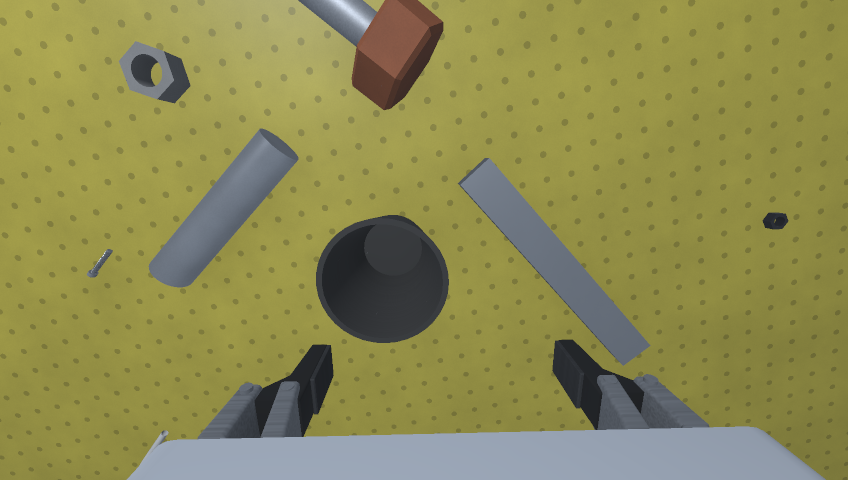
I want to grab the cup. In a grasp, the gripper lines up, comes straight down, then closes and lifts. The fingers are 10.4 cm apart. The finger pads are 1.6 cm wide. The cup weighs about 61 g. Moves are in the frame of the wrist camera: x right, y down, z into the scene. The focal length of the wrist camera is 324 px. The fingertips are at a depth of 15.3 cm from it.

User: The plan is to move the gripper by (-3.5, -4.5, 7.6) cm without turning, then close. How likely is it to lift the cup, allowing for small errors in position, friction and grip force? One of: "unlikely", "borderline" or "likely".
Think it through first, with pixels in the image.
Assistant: Open fingertips: (313, 255) and (460, 253)
Their height above the table: 4.2 cm
Way in: clear.
The fingers overlap it by 4.1 cm from their tips.
Width at the pads: 7.4 cm
Once gripped, the pads press on it head-on.
Weight: about 61 g
Center of mass: (389, 261), 0.6 cm horizontally from the middle of where it's gripped
The pads can hold that.
Answer: likely

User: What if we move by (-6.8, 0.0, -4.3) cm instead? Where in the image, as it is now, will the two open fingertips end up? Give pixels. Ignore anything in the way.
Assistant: (92, 407) and (402, 400)

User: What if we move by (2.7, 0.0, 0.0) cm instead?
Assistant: (389, 360) and (609, 355)

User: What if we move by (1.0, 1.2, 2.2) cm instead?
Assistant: (363, 367) and (555, 363)

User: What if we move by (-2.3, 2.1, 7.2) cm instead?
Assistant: (329, 351) and (479, 348)
